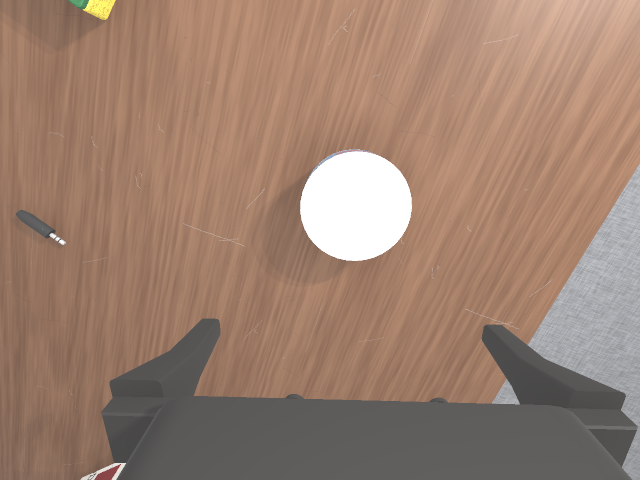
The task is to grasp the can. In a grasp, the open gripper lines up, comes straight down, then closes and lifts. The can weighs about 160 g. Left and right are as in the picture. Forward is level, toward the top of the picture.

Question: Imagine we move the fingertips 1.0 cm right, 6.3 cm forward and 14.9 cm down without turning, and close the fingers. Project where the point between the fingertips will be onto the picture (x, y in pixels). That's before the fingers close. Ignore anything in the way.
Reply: (353, 146)

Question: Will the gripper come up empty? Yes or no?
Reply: Yes
